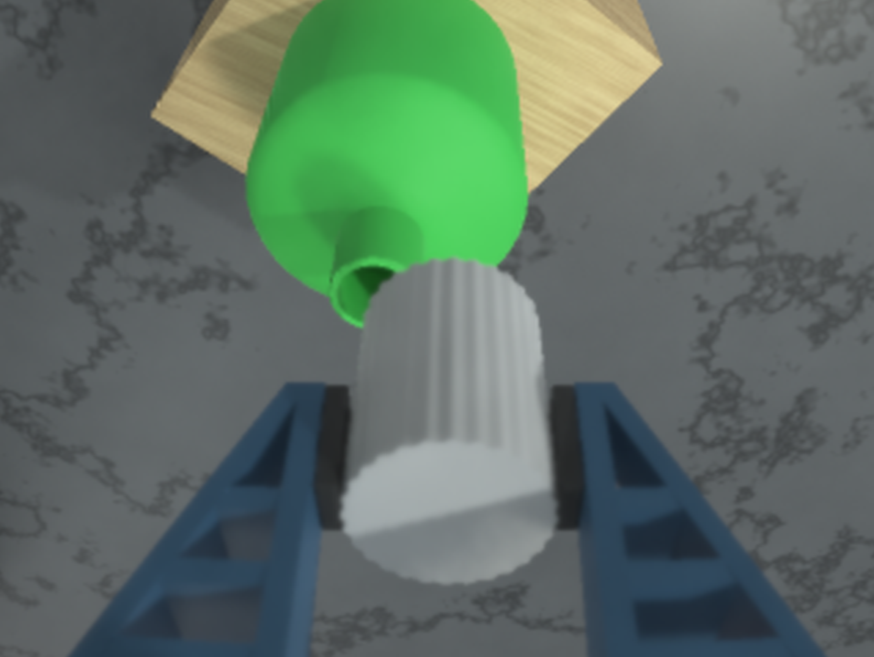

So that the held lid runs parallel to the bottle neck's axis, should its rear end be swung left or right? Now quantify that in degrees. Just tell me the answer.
0°
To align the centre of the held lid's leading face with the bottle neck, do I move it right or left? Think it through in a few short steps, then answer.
Leading end at (451, 330), bottle neck at (375, 296)
Gap along the axis ≈ 23.3 mm
Pushed straight on, it lands at (452, 219)
Its miss has a component of 72.4 px right
Scale that way ≈ 6.97 px/mm
Offset = 72.4 / 6.97 = 10.4 mm
Final answer: left
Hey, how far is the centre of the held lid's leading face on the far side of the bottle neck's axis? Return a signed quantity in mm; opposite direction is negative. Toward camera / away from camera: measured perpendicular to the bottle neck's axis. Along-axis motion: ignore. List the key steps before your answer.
Leading end at (451, 330), bottle neck at (375, 296)
Gap along the axis ≈ 23.3 mm
Pushed straight on, it lands at (452, 219)
Its miss has a component of 81.1 px towards the camera
Scale that way ≈ 5.53 px/mm
Offset = 81.1 / 5.53 = 14.7 mm
Final answer: -14.7
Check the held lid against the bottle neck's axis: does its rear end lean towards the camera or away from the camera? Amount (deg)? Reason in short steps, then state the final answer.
If it were straight, the held lid would be seen about 42° from end-on
It's seen about 37° from end-on
Its rear end leans 42 - 37 = 5° towards the camera, so its leading end points away from the camera
Final answer: towards, 5°
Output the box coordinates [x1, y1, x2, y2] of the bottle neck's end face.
[328, 258, 421, 331]
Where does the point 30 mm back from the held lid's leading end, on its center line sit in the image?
(449, 517)
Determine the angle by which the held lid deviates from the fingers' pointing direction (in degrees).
5°
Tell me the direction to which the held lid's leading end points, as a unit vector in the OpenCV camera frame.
[0.00, -0.60, 0.80]
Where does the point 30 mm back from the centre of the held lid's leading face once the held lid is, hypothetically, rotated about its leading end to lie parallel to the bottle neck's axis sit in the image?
(448, 531)
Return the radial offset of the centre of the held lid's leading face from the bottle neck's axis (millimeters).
18.0 mm
